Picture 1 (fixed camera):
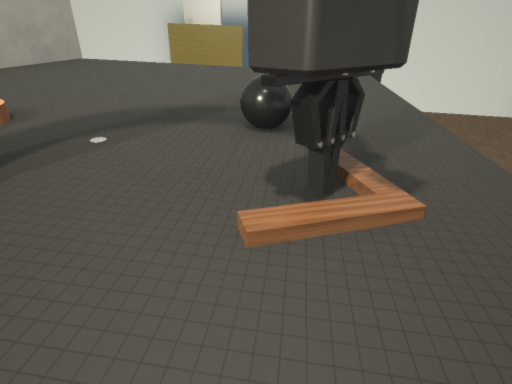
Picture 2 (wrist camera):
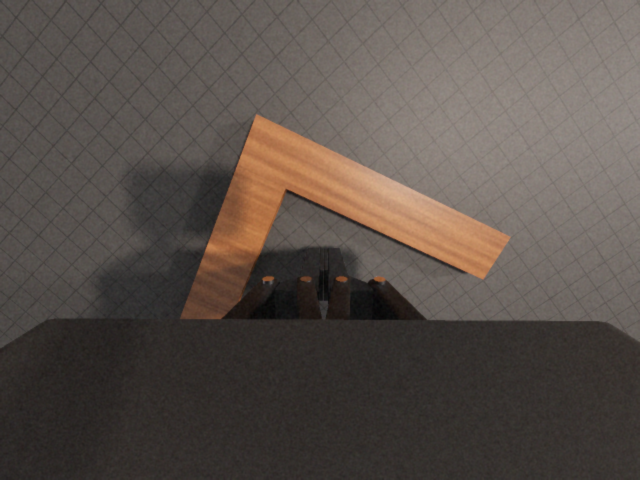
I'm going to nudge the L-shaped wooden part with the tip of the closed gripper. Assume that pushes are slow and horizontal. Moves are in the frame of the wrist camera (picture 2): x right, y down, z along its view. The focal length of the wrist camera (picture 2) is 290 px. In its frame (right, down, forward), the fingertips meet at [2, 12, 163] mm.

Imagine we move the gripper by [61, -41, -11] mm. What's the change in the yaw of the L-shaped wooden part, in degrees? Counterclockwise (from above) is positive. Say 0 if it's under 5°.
22

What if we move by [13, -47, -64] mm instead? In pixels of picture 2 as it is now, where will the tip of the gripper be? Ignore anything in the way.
[363, 137]

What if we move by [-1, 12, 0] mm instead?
[322, 283]

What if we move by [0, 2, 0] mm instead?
[323, 265]
